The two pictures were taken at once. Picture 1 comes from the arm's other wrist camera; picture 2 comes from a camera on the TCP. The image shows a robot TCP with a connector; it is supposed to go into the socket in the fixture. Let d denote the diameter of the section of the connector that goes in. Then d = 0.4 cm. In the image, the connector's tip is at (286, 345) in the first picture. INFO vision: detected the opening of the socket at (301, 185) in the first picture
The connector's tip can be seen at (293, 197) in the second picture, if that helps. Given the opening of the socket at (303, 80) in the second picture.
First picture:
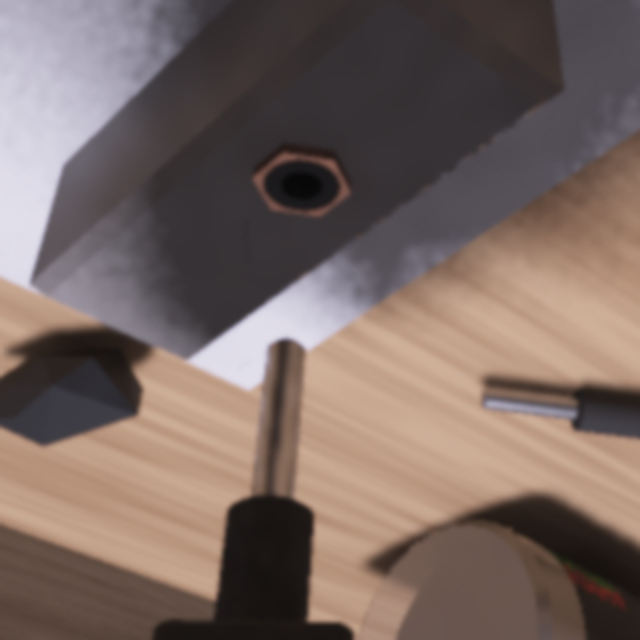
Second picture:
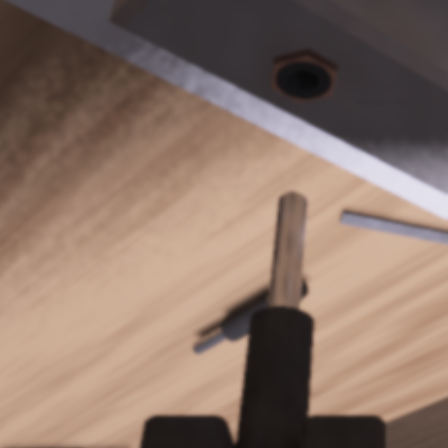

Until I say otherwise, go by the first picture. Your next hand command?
It's lined up and straight, so slide it straight in.
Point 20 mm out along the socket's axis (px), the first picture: (287, 335)
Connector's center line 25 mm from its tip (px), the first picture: (263, 593)
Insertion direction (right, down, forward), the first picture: [0.00, -0.72, 0.69]
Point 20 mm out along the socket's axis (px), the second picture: (294, 189)
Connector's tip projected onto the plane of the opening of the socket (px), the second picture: (303, 80)
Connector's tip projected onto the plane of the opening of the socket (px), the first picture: (301, 185)
